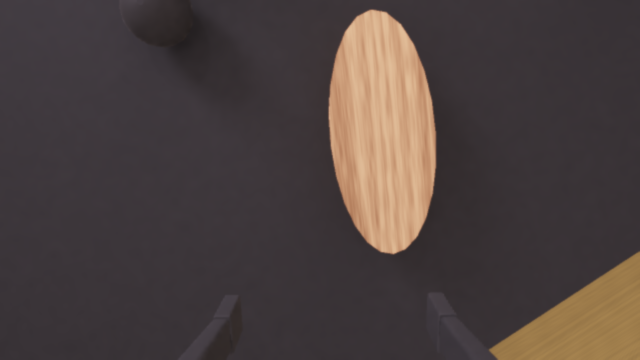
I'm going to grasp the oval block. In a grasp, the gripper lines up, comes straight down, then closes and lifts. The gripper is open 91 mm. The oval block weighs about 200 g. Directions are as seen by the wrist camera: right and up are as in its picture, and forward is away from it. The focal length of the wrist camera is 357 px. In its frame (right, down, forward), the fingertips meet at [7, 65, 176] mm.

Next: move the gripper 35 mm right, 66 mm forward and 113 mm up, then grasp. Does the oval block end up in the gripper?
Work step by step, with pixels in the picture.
Open fingertips: [313, 110] and [448, 107]
Their height above the table: 22 mm
Way in: clear.
The fingers overlap it by 22 mm from their tips.
Width at the pads: 64 mm
Once gripped, the pads press on it head-on.
Weight: about 200 g
Center of mass: [378, 137], 19 mm horizontally from the middle of where it's gripped
The pads can hold that.
Answer: Yes
